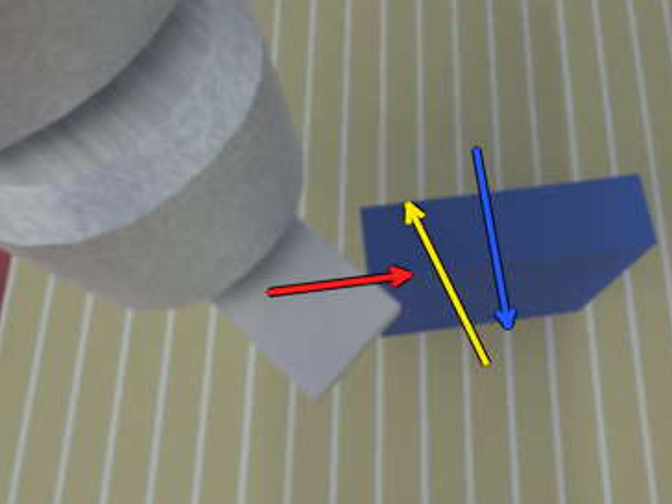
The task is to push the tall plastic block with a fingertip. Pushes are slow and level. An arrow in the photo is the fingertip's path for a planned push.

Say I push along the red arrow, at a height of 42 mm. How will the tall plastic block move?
It slides along with almost no turn.
